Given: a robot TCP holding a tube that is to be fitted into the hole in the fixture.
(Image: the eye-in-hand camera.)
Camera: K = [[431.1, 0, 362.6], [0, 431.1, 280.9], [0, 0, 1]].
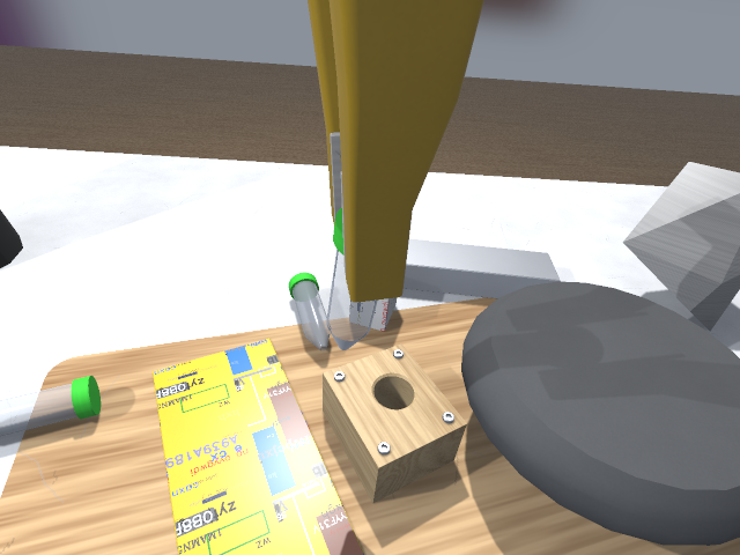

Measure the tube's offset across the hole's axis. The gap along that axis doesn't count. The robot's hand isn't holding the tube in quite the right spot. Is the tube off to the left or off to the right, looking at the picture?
It's off to the left.
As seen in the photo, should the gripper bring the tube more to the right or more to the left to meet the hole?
It should bring it more to the right.
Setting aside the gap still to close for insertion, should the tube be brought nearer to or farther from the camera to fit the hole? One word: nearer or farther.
farther
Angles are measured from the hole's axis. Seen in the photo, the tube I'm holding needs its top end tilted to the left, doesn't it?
Yes
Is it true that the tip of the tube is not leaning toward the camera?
Yes
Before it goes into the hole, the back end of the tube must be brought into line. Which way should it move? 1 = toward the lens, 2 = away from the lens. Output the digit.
2
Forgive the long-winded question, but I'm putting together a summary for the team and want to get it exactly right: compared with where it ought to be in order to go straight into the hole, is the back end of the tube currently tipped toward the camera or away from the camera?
Toward
